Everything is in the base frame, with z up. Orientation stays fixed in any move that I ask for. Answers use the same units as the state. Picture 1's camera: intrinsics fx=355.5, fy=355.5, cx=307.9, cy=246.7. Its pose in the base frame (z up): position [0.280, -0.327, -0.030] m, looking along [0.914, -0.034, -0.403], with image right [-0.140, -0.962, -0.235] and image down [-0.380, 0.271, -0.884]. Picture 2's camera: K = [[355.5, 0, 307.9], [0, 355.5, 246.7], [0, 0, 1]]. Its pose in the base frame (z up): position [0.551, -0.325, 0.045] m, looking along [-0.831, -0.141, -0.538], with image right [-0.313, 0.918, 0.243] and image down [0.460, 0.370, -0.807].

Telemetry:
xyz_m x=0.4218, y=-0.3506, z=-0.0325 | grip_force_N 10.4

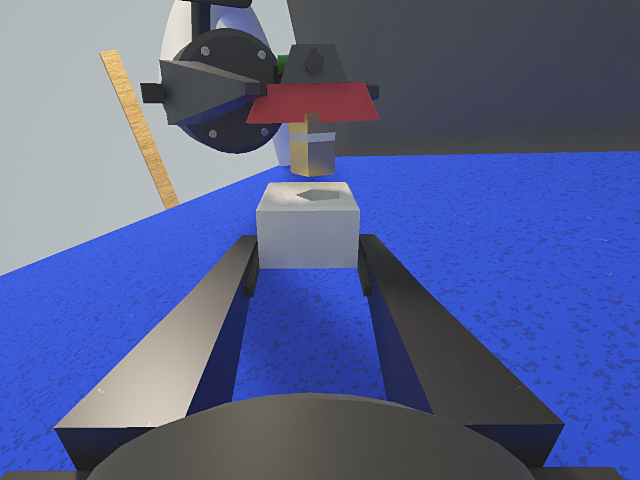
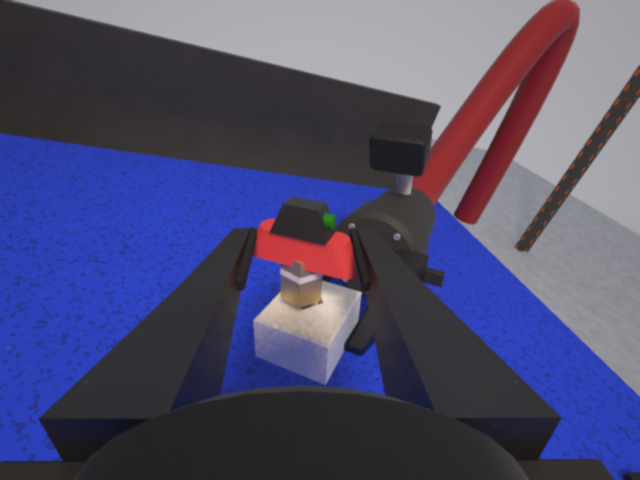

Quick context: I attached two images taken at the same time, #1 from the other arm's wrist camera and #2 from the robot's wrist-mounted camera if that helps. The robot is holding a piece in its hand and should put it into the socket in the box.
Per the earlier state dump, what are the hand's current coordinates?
x=0.4218, y=-0.3506, z=-0.0325
